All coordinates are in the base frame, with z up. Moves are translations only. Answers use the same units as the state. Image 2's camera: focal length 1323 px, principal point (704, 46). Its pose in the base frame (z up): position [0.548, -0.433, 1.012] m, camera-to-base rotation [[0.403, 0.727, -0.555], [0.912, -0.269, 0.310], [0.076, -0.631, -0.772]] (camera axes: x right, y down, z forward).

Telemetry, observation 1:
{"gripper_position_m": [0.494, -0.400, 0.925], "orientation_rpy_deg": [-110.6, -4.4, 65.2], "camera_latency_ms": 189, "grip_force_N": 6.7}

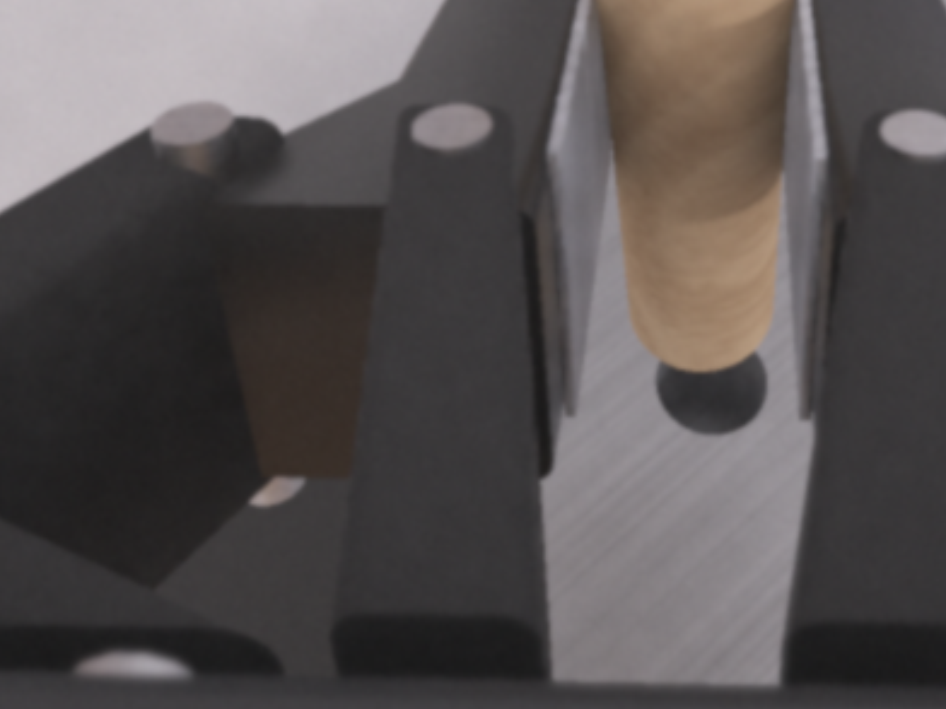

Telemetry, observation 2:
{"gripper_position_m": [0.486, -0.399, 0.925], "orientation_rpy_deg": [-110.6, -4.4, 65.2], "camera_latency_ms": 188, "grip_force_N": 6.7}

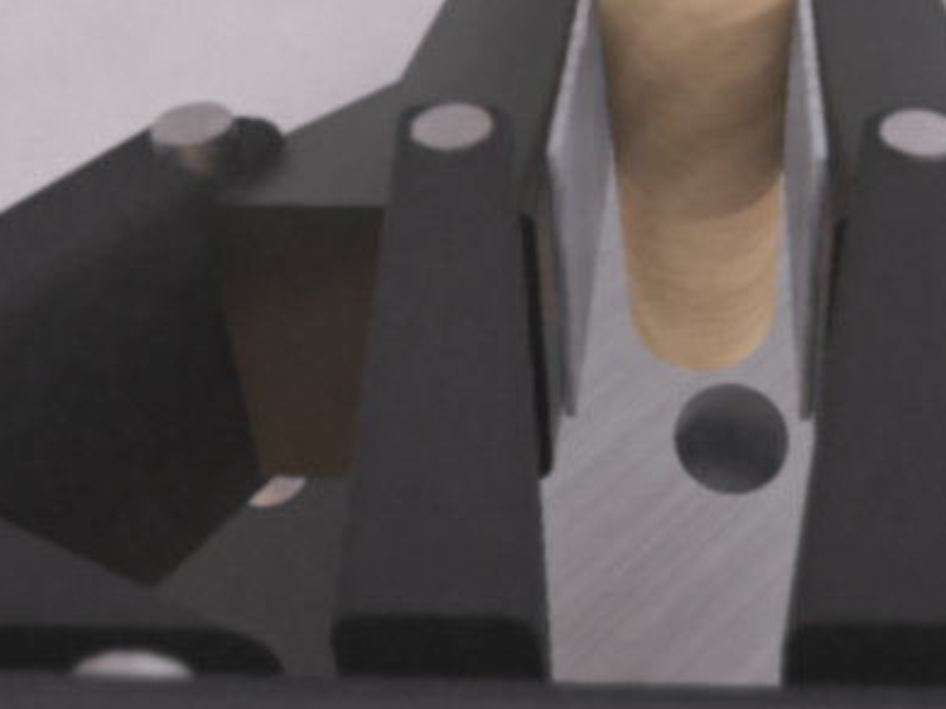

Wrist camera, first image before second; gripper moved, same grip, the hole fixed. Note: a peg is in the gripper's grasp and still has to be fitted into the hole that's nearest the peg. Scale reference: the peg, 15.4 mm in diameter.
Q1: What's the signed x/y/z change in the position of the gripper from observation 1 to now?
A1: [-0.008, 0.001, 0.000]
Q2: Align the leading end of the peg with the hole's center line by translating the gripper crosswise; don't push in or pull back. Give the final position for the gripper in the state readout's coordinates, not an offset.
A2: [0.485, -0.390, 0.925]
